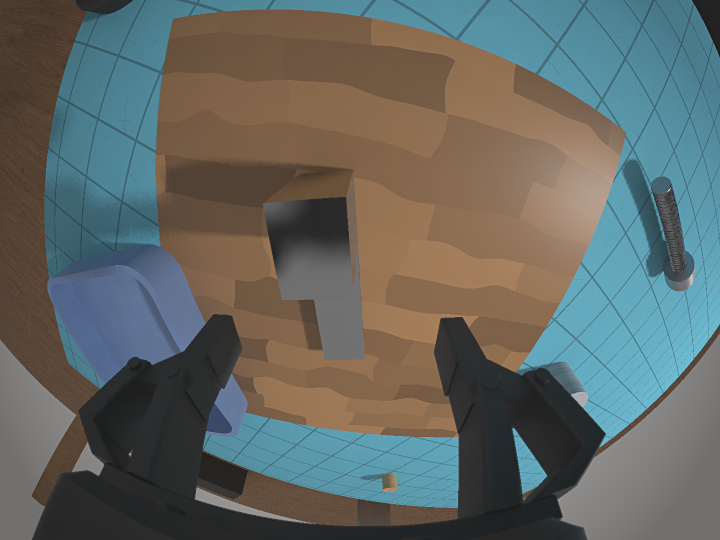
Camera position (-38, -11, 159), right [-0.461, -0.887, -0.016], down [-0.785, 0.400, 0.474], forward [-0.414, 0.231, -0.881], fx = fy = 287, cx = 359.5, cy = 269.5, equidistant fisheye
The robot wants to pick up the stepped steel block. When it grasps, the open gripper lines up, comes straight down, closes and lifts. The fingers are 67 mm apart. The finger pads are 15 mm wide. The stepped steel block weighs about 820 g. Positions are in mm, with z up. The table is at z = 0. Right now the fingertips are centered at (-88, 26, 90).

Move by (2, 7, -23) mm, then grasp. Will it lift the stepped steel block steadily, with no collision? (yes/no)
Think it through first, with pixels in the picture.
Open fingertips: (241, 297) and (405, 299)
Their height above the table: 67 mm
Way in: clear.
Between the pads: nothing. They close 2 mm short of it.
Answer: no

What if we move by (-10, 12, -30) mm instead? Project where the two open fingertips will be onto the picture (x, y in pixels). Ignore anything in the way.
(255, 313) and (404, 315)

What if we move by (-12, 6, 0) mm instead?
(247, 359) and (431, 363)

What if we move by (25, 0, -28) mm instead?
(227, 241) and (398, 239)

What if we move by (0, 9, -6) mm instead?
(227, 328) and (409, 333)
